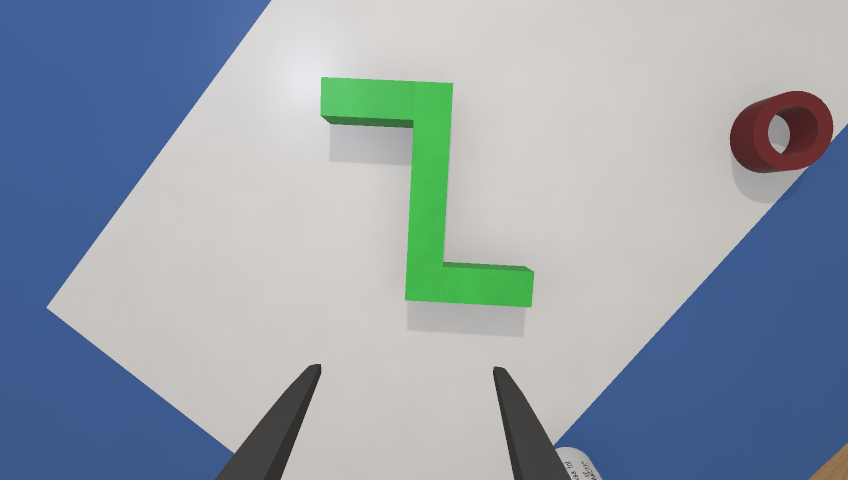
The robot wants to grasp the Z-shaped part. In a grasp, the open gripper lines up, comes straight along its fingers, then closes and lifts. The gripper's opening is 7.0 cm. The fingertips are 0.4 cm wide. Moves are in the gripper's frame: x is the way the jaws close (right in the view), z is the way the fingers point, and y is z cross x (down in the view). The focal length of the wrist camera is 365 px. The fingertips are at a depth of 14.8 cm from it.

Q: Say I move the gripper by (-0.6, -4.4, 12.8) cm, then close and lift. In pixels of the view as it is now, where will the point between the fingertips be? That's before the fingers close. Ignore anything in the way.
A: (409, 193)

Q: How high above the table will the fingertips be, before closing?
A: 1.2 cm

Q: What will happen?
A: It's held firmly, and lifts cleanly.
